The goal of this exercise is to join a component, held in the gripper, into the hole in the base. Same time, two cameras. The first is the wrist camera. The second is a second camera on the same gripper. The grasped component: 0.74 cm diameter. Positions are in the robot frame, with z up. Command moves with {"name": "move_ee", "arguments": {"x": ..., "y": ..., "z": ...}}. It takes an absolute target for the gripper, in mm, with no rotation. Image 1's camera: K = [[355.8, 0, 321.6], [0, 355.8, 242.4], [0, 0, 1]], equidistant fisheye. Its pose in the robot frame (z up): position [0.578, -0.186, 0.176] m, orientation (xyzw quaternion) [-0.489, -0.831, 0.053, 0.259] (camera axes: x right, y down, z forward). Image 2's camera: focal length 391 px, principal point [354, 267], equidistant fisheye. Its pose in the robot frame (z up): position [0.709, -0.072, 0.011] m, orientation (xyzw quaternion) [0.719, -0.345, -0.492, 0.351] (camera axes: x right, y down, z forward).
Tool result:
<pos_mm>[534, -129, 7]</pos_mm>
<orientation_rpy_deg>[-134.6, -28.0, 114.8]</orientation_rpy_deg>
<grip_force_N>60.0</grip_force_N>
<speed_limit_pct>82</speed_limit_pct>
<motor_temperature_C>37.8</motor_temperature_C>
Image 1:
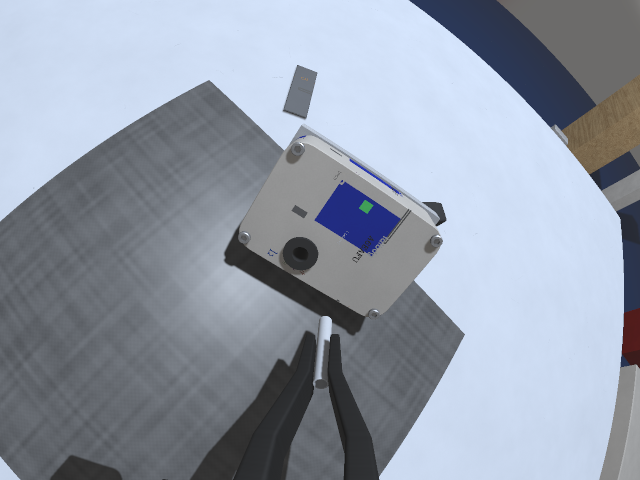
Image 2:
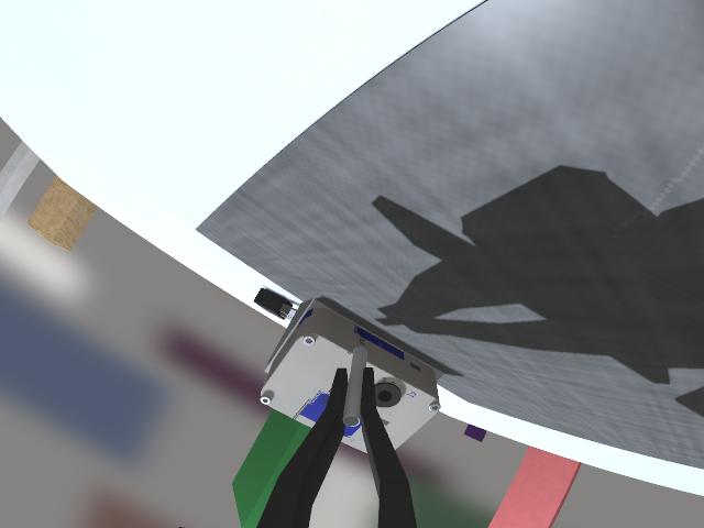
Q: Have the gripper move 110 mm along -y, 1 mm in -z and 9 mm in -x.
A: {"name": "move_ee", "arguments": {"x": 525, "y": -239, "z": 6}}
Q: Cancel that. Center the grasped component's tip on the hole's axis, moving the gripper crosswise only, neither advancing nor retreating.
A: {"name": "move_ee", "arguments": {"x": 519, "y": -161, "z": 26}}
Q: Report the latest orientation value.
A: [-134.6, -28.0, 114.8]
